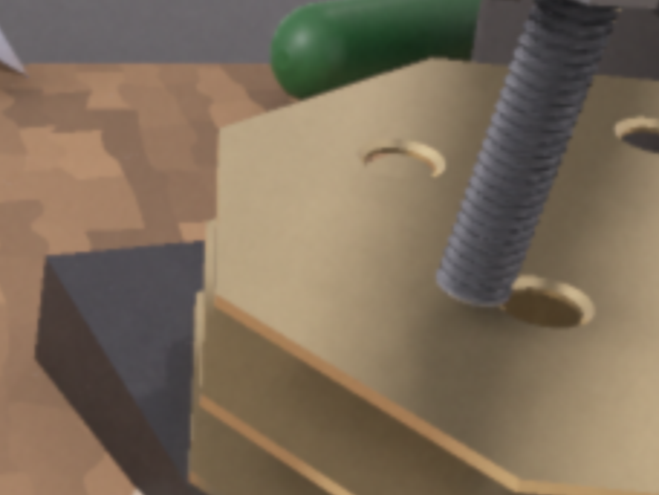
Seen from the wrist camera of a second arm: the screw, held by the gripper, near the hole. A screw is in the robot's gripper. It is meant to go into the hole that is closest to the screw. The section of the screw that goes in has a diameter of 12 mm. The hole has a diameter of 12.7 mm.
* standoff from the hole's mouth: 2.9 mm
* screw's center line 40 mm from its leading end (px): (566, 31)
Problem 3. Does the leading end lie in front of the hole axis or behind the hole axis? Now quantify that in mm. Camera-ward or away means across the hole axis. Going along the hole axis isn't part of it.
in front, 6.2 mm
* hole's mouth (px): (544, 302)
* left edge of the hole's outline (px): (503, 293)
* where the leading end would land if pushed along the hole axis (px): (467, 305)
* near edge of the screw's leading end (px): (467, 304)
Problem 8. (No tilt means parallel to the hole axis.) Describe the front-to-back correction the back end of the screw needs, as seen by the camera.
Leaning toward the camera
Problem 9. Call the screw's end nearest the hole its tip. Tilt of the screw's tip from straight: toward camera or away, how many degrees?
Toward, 3°
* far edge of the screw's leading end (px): (476, 272)
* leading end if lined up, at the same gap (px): (548, 285)
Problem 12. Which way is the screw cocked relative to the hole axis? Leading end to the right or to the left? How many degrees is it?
left, 5 deg
